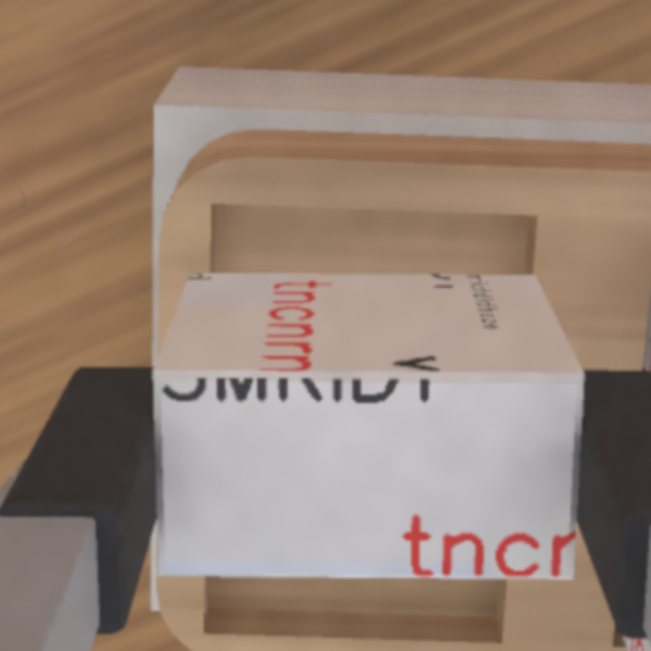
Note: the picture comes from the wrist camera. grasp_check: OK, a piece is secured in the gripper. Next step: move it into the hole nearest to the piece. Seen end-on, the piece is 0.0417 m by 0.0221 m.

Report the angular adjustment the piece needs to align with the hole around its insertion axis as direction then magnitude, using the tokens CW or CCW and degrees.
CW 2.1
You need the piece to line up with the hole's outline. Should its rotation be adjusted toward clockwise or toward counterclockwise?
It should be adjusted toward clockwise.
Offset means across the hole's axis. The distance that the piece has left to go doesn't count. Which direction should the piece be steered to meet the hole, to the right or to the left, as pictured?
It should be steered to the right.
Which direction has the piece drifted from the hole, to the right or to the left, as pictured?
It has drifted to the left.
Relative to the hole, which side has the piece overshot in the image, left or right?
Left
